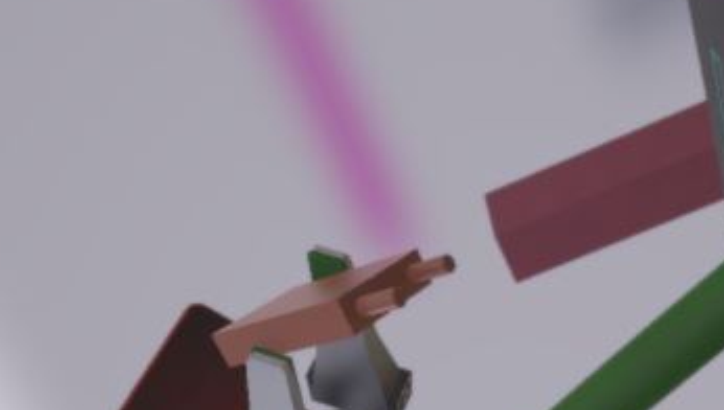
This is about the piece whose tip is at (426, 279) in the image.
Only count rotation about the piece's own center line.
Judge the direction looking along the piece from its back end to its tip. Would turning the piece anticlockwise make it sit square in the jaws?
No
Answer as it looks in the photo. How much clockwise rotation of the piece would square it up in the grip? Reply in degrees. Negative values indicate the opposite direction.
-23
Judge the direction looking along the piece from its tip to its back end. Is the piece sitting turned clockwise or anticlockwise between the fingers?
Clockwise
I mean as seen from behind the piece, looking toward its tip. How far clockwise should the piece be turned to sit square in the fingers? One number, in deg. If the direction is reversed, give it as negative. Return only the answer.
23
